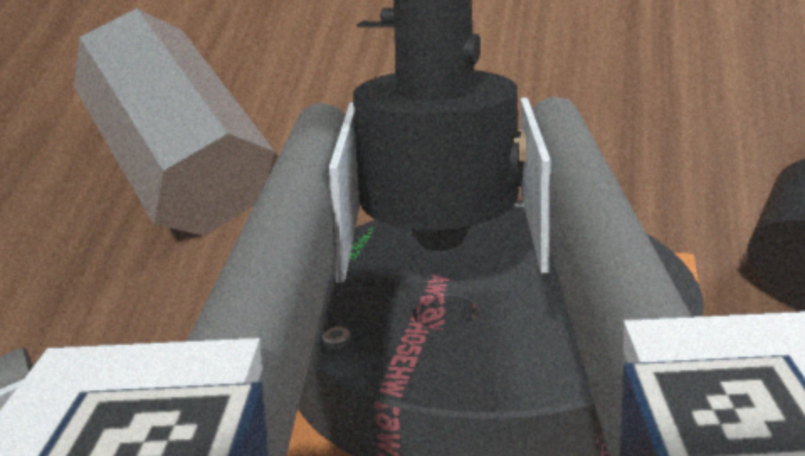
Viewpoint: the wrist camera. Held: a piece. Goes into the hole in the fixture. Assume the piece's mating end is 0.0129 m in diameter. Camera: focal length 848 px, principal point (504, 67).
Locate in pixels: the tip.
(441, 240)
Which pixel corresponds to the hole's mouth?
(445, 310)
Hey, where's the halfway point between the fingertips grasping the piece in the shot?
(440, 148)
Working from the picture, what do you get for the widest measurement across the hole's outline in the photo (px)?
64
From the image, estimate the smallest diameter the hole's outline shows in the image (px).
34
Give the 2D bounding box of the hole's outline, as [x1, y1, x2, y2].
[413, 294, 477, 328]
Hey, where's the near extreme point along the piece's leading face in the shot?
(441, 250)
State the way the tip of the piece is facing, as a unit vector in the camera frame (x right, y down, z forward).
[0.01, 0.97, 0.25]
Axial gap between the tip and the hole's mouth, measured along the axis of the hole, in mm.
14 mm
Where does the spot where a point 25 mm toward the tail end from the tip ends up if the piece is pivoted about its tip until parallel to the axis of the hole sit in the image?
(438, 129)
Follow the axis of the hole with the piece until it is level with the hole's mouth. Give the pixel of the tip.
(442, 299)
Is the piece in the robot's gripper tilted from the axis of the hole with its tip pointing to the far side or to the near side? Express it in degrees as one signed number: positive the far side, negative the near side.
0
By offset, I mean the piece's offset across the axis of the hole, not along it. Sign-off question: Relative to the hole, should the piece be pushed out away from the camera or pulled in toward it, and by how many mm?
In toward the camera, 5 mm
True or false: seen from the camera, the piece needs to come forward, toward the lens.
True
